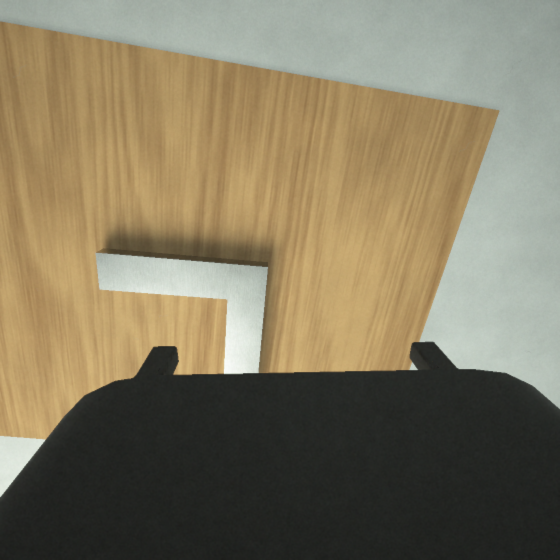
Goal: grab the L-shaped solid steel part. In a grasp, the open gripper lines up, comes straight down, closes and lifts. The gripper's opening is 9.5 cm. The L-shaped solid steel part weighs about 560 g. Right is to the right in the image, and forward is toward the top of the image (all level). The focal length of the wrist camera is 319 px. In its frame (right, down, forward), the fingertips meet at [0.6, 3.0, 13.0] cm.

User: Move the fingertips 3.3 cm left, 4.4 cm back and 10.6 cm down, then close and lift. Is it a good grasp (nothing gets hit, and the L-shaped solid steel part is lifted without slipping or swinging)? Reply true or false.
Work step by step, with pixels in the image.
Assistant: Open fingertips: [178, 323] and [303, 321]
Their height above the table: 0.6 cm
Way in: clear.
The fingers overlap it by 0.6 cm from their tips.
Width at the pads: 2.7 cm
Once gripped, the pads press on it about 5° from head-on.
Weight: about 560 g
Center of mass: [215, 321], 2.2 cm horizontally from the middle of where it's gripped
The pads can hold that.
Answer: true

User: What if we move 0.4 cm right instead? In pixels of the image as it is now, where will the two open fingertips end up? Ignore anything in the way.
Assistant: [187, 354] and [418, 349]

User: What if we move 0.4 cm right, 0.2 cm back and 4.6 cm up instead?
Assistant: [149, 456] and [488, 446]

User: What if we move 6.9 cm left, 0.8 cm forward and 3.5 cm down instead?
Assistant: [53, 301] and [247, 299]

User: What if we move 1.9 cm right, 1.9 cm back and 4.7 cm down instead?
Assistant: [238, 334] and [403, 331]
